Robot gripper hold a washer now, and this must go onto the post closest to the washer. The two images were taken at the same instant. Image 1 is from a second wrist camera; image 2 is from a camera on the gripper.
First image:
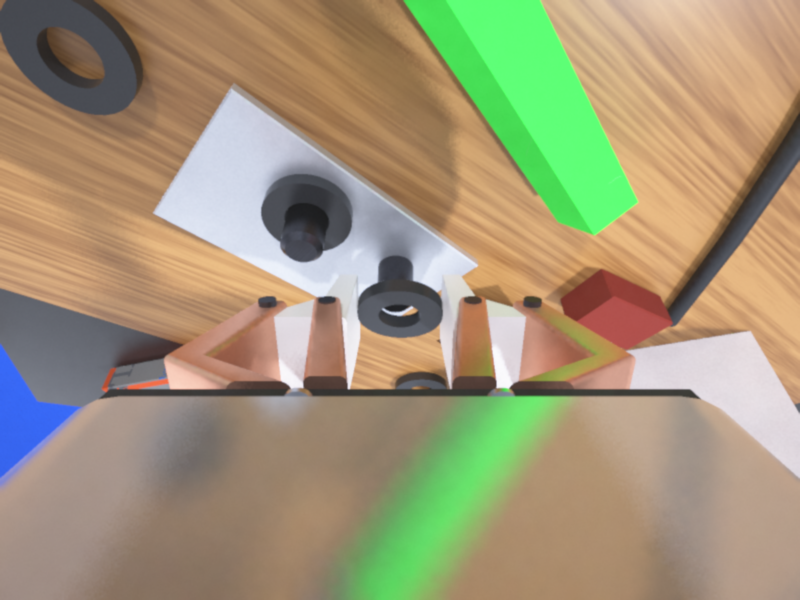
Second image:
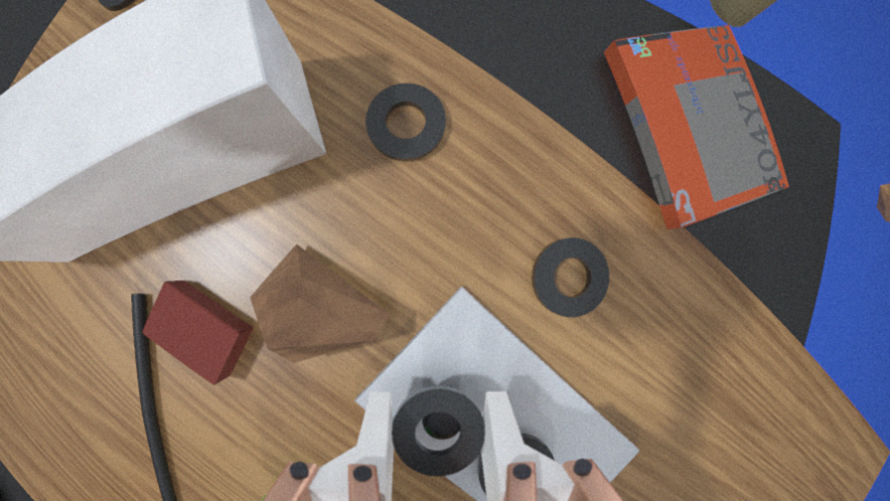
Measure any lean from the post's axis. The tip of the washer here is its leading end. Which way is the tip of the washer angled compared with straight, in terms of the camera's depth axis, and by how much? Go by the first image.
Toward the camera, 4°

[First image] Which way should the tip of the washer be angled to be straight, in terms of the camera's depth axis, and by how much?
Away from the camera, 4°

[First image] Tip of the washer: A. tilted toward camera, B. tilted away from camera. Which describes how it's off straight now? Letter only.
A

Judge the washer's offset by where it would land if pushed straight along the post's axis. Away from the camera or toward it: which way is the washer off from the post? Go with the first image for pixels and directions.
toward

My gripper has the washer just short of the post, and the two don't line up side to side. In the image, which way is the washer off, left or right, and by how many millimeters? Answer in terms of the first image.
Right, 1.5 mm

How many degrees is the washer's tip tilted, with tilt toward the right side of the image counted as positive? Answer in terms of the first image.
2°
